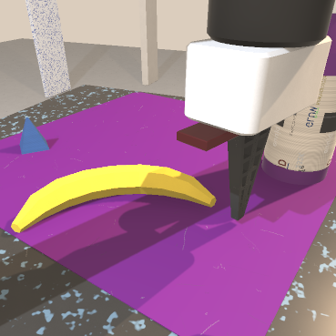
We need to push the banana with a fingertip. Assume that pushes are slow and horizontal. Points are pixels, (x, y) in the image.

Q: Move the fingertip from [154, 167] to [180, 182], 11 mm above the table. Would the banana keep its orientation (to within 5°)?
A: No.
